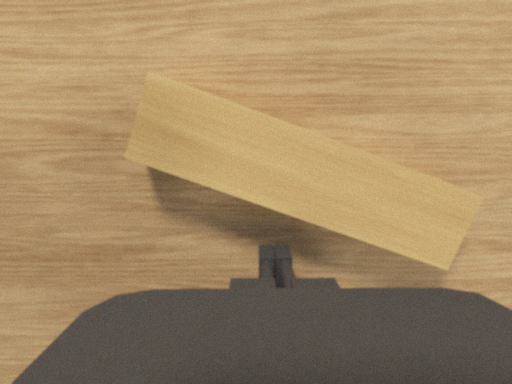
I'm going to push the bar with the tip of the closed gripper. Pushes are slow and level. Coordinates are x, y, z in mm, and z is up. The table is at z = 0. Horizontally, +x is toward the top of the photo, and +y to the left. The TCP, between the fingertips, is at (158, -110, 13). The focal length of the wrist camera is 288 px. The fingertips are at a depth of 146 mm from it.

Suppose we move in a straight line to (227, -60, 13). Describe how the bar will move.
It slides, and turns clockwise by about 15° (seen from above).
